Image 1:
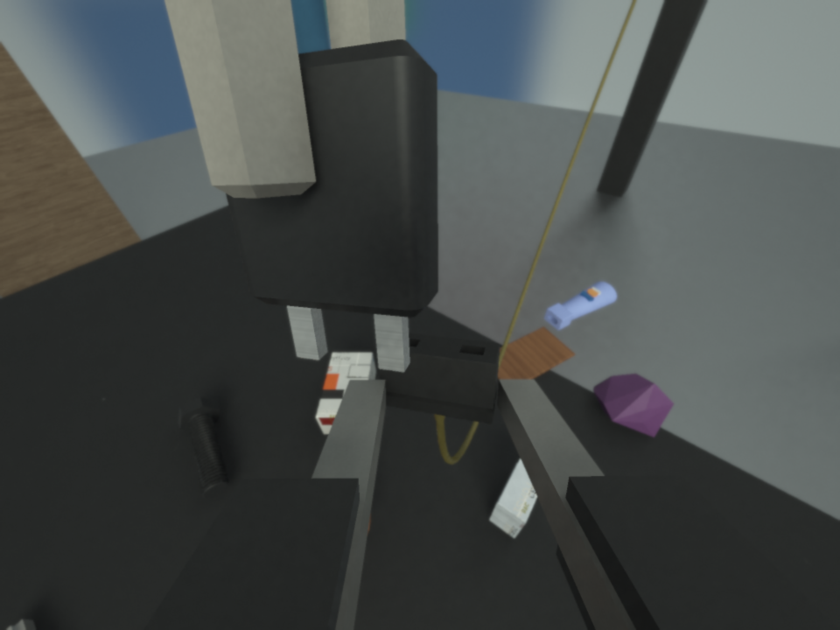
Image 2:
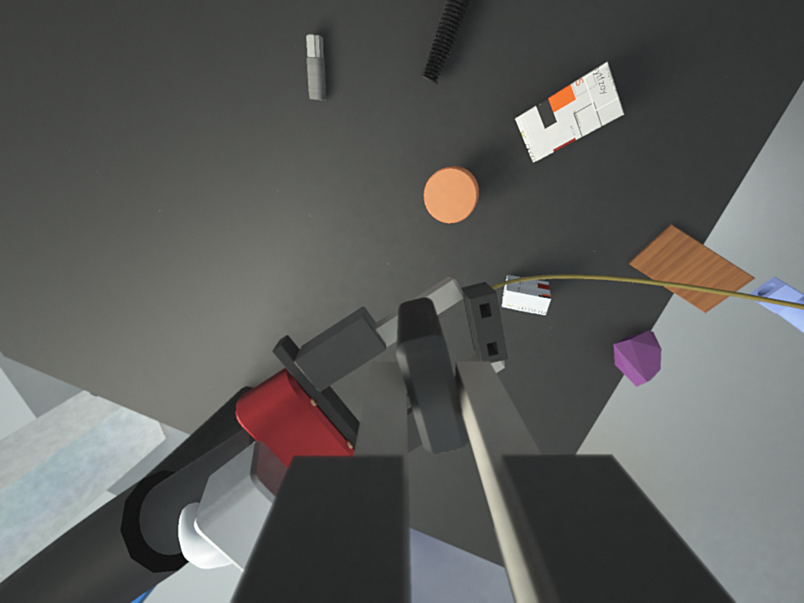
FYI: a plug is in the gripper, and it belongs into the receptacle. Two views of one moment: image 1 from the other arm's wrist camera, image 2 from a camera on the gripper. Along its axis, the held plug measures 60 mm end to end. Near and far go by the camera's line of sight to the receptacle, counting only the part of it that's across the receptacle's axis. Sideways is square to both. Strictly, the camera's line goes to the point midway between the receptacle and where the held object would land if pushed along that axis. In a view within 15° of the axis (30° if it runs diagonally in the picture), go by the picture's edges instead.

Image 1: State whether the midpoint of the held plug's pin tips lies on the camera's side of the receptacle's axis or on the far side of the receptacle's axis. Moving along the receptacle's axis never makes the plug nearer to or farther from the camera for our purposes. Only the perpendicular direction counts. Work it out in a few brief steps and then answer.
Image 1: tip at (352, 361), receptacle at (439, 345)
Image 2: tip at (422, 328), receptacle at (489, 330)
Let g be the gap along the axis, d the offset away from image 1's camera, and s the offset to the right in image 1
s ≈ -24.6 mm
In image 1 it looks -3.8 mm out along the axis: 0.88 g + 0.48 d + 0.06 s = -3.8
In image 2 it looks -25.3 mm across the axis (right is positive): 1.0 d - 0.01 s = -25.3
Solving: g = 11.3 mm, d = -25.5 mm
So: camera's side
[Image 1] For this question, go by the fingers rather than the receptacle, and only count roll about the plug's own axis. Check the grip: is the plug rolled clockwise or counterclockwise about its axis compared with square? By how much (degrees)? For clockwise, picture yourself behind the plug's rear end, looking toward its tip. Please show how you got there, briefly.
Across its tip, its midline runs from (302, 354) to (407, 369)
Square in the fingers, that would run from (311, 348) to (400, 377)
So it's rolled about 14° counterclockwise
So: counterclockwise, 14 deg
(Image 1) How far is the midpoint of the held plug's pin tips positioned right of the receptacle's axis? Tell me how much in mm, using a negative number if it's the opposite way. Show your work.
Tip at (352, 361), receptacle at (439, 345)
Gap along the axis ≈ 11.2 mm
Pushed straight in, it lands at (356, 399)
Its miss has a component of 83.8 px left
Scale that way ≈ 3.41 px/mm
Offset = 83.8 / 3.41 = 24.6 mm
So: -24.6
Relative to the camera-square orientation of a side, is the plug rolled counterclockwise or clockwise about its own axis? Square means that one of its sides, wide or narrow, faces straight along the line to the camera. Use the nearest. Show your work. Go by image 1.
Across its tip, its midline runs from (302, 354) to (407, 369)
Square to the camera, that would run from (290, 370) to (409, 352)
So it's rolled about 31° clockwise
So: clockwise
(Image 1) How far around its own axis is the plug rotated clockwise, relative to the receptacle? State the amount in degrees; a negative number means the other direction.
0
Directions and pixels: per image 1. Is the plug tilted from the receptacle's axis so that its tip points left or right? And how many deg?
0 deg
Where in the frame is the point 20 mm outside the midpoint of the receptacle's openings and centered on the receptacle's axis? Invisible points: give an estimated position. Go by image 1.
(439, 288)
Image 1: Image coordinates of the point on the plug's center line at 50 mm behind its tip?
(322, 126)
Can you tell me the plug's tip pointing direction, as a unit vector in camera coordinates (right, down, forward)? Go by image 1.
[0.03, 0.92, 0.40]
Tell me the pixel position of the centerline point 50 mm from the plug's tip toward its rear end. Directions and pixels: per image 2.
(432, 386)
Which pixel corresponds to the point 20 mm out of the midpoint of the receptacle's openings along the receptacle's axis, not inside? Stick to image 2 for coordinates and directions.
(500, 346)
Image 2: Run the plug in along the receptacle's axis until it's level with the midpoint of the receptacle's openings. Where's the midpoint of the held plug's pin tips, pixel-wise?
(421, 320)
